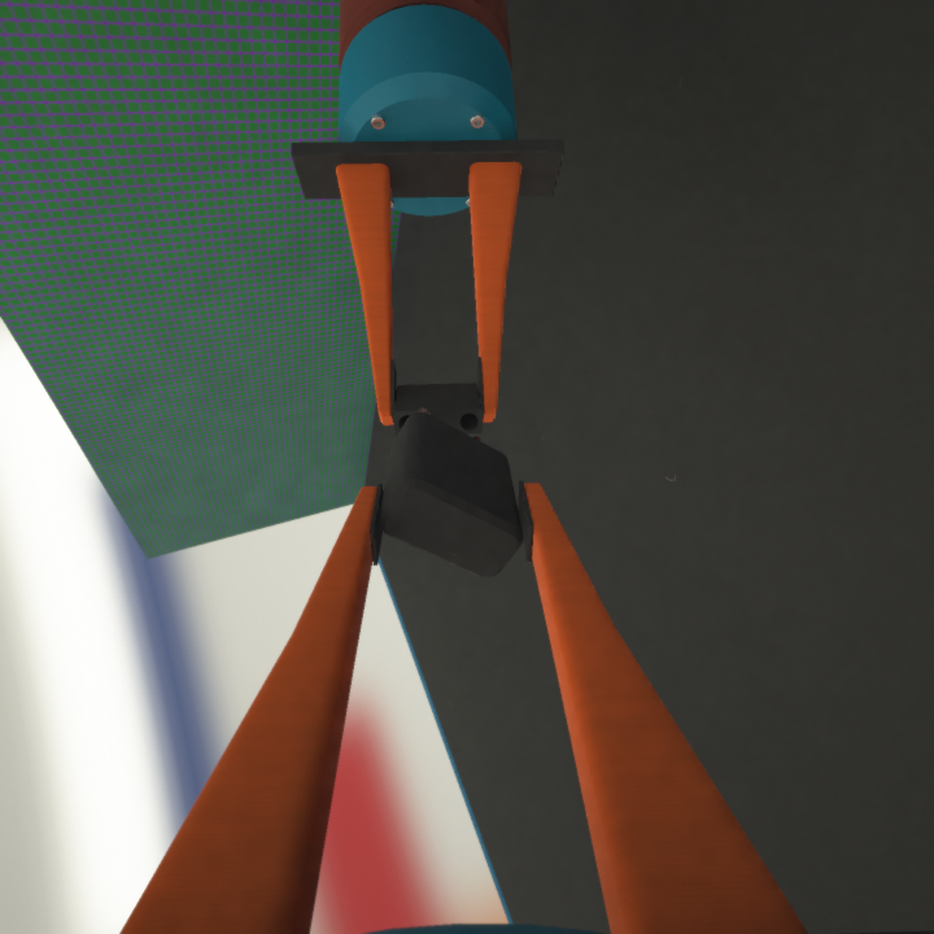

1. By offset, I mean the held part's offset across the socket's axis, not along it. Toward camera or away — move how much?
1.9 mm toward the camera.
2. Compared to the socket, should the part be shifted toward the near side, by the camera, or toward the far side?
Toward the near side, 1.9 mm.
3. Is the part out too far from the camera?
Yes
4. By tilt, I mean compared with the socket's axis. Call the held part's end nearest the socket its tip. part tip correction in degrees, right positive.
-2
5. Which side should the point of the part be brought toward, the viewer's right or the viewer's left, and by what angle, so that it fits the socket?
The viewer's left, 2°
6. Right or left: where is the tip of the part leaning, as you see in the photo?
right
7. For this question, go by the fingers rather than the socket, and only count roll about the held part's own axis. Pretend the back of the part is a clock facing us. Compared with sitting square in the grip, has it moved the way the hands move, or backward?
It has moved the way the hands move, 31°.
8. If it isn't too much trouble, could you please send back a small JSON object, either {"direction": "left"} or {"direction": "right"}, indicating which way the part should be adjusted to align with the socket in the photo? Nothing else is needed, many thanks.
{"direction": "left"}
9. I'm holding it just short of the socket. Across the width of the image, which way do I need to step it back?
To the left.
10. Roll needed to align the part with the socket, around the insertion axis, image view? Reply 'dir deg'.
ccw 31
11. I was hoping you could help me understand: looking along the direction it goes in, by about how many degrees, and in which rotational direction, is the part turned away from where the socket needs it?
31° clockwise
